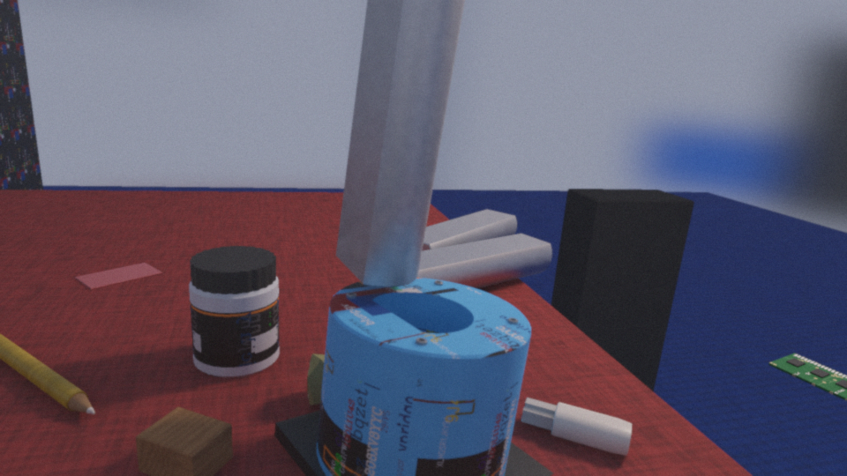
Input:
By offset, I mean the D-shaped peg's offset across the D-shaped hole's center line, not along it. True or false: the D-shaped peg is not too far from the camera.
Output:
False
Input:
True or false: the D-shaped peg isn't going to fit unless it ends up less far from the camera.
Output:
True
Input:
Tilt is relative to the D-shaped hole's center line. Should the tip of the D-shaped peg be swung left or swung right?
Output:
It should be swung right.
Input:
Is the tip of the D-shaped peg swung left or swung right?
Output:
It's swung left.
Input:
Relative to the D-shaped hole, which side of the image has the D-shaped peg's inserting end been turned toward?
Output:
Left
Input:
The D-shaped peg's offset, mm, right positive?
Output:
-22.9 mm
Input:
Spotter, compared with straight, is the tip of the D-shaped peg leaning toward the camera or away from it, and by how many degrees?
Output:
Away from the camera, 3°
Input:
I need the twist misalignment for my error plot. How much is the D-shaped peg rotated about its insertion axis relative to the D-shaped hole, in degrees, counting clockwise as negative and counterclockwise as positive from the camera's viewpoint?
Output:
-10°
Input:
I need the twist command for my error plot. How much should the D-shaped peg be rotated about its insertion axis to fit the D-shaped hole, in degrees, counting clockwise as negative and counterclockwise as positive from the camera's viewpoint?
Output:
10°
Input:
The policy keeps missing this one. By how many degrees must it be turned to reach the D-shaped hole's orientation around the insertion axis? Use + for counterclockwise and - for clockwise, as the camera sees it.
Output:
10°
